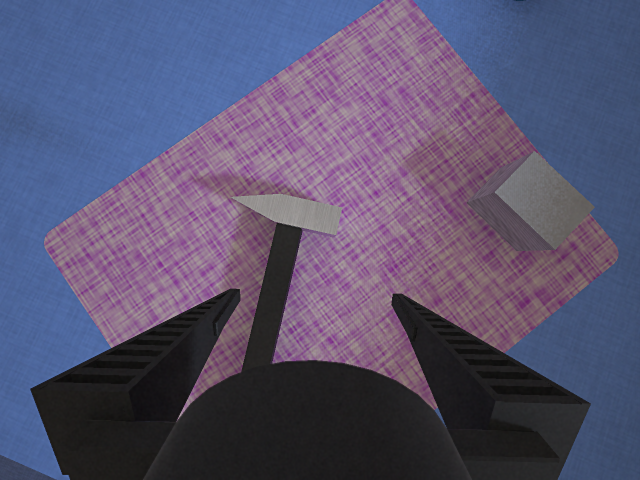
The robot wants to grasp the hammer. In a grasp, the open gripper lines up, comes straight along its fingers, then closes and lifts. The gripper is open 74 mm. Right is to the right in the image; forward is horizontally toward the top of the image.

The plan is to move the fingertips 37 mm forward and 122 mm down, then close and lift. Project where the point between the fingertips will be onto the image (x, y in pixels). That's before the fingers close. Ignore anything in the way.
[317, 239]

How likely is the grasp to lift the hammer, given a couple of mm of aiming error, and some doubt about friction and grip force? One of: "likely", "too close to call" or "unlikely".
unlikely
